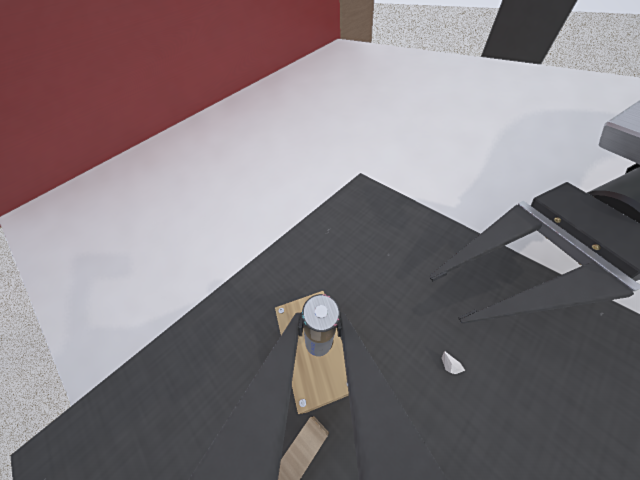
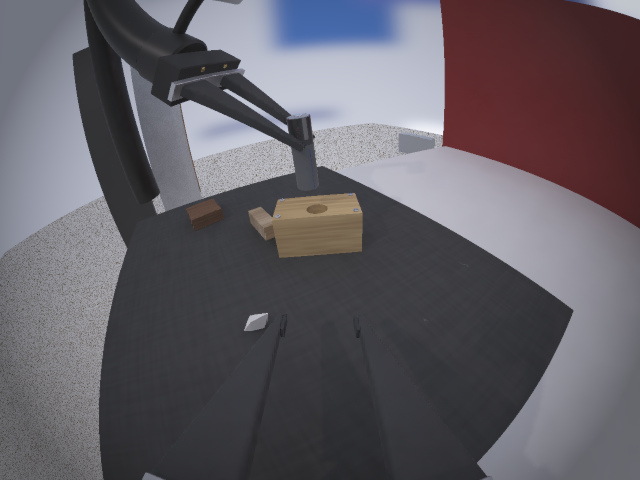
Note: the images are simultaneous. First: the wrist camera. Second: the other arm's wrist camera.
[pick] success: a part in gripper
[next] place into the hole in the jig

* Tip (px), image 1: (318, 341)
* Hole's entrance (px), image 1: (321, 339)
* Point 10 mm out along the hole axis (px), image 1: (320, 337)
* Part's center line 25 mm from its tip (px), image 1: (319, 333)
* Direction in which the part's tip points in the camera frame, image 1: [-0.03, 0.59, 0.81]
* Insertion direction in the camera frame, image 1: [0.10, 0.58, 0.81]
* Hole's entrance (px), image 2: (317, 208)
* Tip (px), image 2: (308, 185)
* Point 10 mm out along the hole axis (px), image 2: (316, 199)
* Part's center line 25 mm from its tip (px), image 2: (304, 162)
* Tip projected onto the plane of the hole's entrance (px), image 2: (310, 208)
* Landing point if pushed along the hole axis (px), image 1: (321, 348)
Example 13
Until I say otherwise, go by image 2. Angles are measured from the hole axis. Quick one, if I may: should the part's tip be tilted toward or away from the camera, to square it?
Toward
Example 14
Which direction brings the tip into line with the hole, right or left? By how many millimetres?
6.3 mm right
